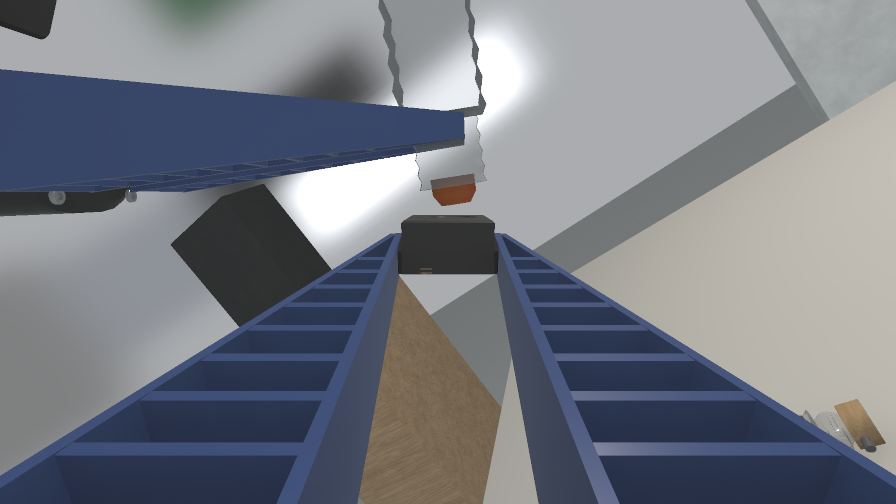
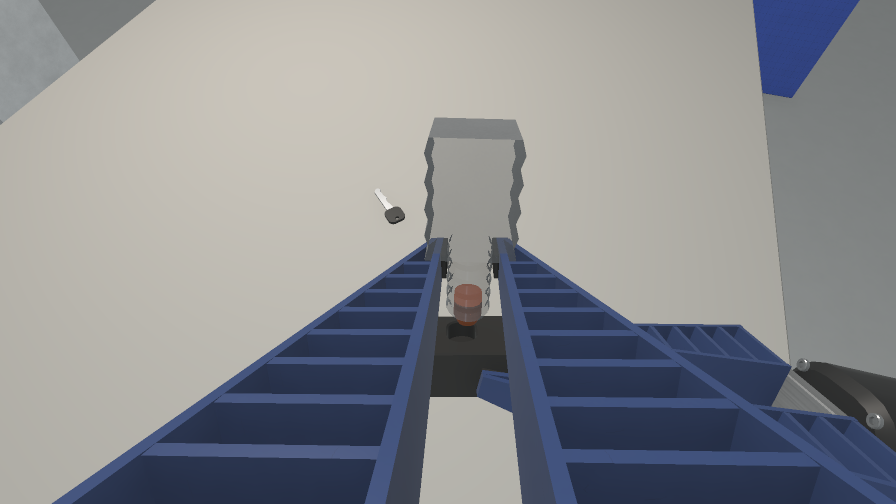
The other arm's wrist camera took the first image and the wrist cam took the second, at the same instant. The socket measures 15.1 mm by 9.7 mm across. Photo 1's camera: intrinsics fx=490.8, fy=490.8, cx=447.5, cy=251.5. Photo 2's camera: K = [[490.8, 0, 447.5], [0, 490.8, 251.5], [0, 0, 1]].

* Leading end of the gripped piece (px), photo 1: (456, 203)
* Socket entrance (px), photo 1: (453, 216)
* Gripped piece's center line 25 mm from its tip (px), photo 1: (444, 128)
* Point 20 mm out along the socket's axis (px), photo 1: (453, 157)
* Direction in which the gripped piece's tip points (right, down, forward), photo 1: [0.15, 0.98, 0.15]
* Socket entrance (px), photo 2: (461, 330)
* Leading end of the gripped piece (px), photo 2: (467, 317)
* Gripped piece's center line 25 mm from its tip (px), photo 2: (469, 252)
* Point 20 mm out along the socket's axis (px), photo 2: (461, 276)
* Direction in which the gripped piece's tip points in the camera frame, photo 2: [-0.02, 0.89, 0.45]
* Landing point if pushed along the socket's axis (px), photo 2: (467, 329)
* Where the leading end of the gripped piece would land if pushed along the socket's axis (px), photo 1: (456, 217)
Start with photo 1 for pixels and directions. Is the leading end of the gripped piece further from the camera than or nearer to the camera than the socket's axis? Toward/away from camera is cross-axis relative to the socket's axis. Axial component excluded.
Nearer
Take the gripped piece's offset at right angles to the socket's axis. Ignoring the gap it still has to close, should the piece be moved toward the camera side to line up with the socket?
No
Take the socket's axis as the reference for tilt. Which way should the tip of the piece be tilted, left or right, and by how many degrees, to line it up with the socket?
Left, 9 degrees
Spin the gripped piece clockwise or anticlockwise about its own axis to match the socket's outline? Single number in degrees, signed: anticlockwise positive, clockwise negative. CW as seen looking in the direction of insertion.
2
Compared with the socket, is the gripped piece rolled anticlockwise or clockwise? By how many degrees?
2° clockwise
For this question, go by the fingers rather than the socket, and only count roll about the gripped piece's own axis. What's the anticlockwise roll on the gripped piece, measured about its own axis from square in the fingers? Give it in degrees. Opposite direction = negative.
0
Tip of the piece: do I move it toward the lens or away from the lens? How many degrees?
Toward the lens, 2°
